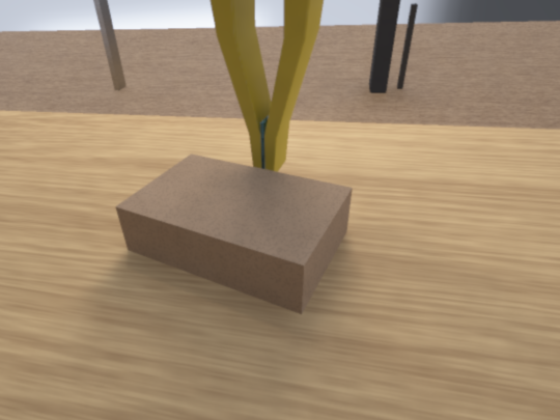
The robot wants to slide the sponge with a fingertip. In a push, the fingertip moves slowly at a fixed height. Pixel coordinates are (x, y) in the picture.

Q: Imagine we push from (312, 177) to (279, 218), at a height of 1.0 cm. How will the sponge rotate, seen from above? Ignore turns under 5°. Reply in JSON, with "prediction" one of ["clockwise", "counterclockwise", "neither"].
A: {"prediction": "clockwise"}

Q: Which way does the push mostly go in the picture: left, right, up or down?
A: down
